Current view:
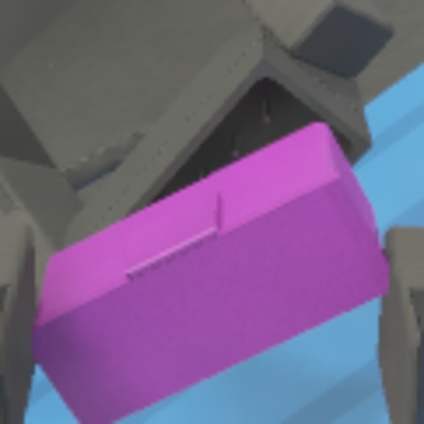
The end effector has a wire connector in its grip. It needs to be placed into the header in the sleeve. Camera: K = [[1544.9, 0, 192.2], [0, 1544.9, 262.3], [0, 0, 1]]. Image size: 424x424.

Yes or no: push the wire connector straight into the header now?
No. Twist the wire connector 22° anticlockwise, as seen from its rear end. Then slide it straight in.
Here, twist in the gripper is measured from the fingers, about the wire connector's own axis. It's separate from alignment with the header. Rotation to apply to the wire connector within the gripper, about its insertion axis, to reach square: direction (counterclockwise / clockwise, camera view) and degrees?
clockwise, 29°
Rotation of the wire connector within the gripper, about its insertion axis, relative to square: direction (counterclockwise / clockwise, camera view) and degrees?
counterclockwise, 29°
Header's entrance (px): [208, 224]
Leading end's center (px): [209, 237]
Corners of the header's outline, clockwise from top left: [264, 71], [358, 146], [157, 363], [65, 298]
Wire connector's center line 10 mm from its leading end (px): [208, 273]
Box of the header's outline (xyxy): [65, 71, 358, 363]
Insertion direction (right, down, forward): [0.01, -0.43, 0.90]
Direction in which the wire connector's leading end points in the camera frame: [0.02, -0.43, 0.90]
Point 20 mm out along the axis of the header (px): [207, 295]
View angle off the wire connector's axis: 25°
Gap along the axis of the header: 5 mm
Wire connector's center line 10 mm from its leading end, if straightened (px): [208, 272]
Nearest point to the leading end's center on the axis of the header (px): [208, 239]
